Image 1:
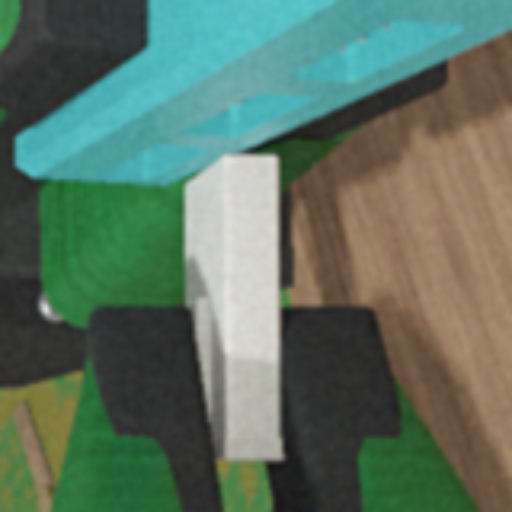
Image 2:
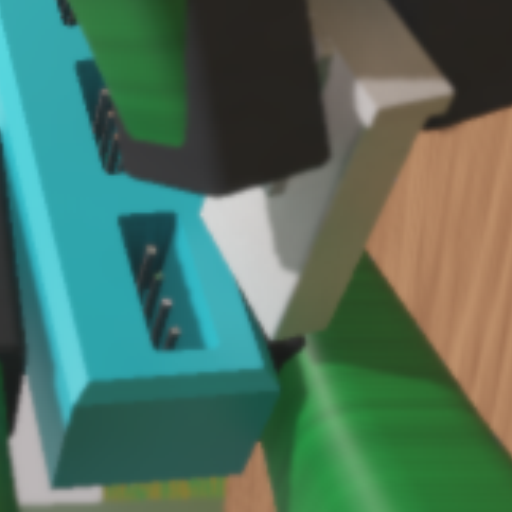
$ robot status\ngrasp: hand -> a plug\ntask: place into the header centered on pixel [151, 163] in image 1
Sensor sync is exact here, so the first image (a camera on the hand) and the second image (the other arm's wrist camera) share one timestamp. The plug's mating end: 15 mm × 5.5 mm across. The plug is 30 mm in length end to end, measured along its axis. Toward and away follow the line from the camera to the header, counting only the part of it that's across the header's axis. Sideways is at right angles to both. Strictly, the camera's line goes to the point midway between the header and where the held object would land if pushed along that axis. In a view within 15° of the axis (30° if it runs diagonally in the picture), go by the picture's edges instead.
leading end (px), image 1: (229, 169)
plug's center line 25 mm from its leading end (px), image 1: (230, 412)
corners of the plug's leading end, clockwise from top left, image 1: (184, 183), (225, 153), (279, 154), (234, 184)
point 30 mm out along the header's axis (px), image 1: (152, 459)
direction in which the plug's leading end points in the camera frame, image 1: [0.00, -1.00, 0.04]
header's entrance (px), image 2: (166, 279)
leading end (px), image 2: (261, 270)
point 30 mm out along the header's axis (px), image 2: (243, 29)
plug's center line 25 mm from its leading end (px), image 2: (340, 69)
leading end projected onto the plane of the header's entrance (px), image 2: (261, 271)
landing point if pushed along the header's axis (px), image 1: (229, 168)
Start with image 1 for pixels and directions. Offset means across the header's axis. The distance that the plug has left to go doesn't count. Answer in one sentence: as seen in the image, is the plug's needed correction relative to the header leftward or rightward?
Its needed correction is leftward.
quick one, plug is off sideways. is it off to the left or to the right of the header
to the right
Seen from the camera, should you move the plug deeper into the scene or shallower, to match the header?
Shallower
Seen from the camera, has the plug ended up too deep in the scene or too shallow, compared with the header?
Too deep
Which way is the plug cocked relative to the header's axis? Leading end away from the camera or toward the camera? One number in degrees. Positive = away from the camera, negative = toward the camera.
0
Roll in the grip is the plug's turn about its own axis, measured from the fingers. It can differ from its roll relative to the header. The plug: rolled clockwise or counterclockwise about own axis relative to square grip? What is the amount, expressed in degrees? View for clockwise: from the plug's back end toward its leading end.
clockwise, 6 degrees
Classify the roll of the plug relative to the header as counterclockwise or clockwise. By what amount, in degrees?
counterclockwise, 10 degrees
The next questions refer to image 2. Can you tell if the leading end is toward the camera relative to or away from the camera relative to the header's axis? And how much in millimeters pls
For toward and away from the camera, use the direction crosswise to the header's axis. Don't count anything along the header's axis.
away, 4.3 mm
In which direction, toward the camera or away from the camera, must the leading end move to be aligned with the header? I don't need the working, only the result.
toward
